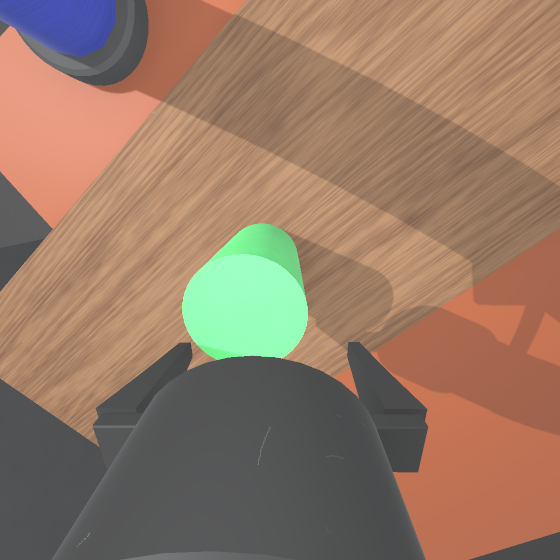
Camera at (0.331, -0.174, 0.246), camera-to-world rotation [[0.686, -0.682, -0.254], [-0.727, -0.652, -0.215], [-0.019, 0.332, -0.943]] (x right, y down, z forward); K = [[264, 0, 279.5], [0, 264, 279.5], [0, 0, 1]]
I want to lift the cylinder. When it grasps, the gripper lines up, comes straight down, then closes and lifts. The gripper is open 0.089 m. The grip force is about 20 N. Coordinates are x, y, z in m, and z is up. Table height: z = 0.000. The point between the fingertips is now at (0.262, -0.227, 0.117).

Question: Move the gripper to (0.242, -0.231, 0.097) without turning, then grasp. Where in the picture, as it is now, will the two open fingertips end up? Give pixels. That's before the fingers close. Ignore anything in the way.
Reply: (187, 354) and (321, 354)

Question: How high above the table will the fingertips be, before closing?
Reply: 0.097 m

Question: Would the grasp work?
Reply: No.
